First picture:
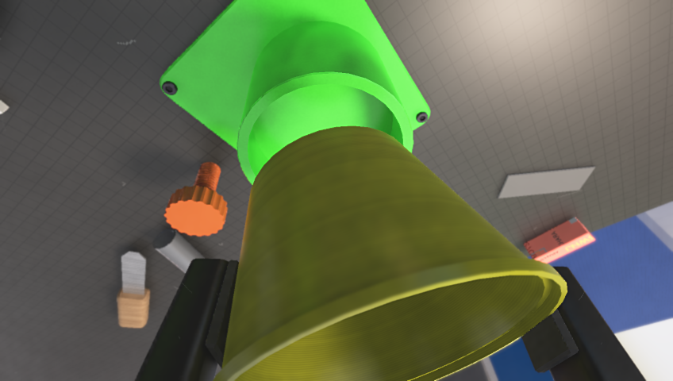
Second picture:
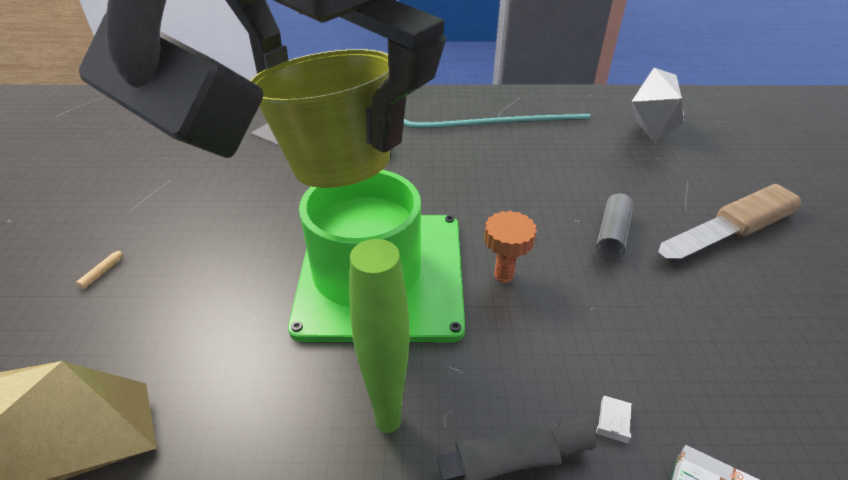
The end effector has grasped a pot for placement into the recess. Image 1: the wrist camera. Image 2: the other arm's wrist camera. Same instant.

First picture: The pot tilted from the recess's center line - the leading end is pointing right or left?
left
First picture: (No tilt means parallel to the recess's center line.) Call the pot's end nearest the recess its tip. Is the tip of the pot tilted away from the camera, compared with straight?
No
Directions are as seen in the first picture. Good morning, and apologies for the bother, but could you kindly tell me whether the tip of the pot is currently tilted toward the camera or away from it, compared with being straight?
Toward
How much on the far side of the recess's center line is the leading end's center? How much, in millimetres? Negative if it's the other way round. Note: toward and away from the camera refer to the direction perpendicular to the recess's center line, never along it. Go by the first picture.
-9.3
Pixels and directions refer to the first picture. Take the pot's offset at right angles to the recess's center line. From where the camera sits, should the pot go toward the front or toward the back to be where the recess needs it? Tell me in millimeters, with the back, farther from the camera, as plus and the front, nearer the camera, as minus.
+9.3 mm
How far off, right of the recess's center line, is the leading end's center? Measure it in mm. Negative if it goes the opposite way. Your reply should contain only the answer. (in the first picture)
1.2
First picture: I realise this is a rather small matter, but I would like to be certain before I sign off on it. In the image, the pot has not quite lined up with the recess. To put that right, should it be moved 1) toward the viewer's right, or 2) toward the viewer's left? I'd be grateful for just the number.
2
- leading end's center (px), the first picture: [334, 196]
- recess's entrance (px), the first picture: [326, 157]
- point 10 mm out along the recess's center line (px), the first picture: [328, 174]
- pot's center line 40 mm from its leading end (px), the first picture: [383, 334]
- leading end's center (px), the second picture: [342, 163]
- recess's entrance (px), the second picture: [360, 202]
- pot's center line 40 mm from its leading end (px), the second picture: [324, 85]
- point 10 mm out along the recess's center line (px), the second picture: [359, 187]
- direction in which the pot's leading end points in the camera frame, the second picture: [0.12, 0.81, 0.57]
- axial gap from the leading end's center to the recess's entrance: 29.9 mm
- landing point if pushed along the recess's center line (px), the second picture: [348, 210]
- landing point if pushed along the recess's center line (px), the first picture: [327, 136]
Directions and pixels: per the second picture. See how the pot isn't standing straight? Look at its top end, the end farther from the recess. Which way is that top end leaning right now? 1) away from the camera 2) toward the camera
1
